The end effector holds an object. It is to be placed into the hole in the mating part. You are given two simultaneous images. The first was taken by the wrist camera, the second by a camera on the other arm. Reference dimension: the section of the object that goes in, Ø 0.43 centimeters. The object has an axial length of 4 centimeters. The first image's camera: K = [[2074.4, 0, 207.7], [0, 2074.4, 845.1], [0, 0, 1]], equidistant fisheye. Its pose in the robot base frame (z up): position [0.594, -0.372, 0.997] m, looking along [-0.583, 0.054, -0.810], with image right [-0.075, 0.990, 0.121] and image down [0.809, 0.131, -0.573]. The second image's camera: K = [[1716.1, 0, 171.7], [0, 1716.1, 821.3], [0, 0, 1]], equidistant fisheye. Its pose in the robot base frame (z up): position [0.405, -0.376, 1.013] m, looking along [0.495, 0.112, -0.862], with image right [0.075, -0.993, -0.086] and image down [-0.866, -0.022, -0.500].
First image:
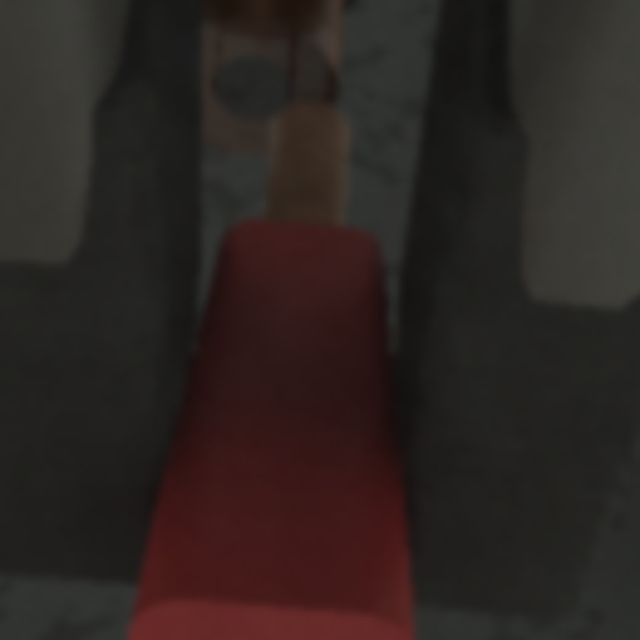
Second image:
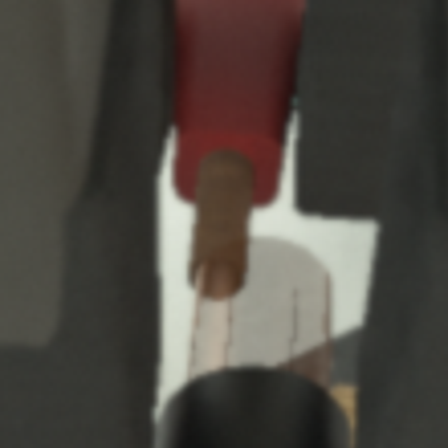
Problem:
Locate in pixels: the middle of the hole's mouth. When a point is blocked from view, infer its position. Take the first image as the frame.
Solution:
[252, 88]
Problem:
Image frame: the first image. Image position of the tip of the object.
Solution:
[310, 129]
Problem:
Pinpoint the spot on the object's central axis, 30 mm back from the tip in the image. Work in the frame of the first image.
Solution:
[281, 517]
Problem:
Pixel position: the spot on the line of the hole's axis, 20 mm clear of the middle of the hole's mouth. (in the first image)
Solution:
[226, 320]
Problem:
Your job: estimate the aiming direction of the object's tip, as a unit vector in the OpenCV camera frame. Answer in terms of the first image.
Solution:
[0.08, -0.82, 0.56]
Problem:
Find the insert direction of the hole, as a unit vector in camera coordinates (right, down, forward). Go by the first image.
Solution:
[0.08, -0.82, 0.56]
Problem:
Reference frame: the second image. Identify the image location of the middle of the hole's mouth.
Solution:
[264, 288]
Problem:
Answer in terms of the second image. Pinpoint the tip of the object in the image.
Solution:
[216, 279]
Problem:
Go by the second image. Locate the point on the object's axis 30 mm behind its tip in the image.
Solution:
[237, 53]
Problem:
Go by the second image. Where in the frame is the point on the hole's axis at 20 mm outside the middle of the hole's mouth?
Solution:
[274, 125]
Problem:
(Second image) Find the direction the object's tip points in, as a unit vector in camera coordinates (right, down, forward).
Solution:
[-0.08, 0.85, -0.52]
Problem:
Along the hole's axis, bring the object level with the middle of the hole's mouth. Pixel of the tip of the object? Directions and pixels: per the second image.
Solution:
[214, 297]
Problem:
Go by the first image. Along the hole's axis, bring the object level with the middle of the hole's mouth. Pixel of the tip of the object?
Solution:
[312, 109]
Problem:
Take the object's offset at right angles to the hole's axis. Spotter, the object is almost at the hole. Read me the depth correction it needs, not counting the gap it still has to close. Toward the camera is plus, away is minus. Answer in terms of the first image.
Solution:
+1.0 mm
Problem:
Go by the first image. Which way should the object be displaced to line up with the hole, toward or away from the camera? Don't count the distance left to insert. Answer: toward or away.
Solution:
toward
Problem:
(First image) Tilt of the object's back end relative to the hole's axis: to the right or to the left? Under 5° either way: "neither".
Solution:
neither
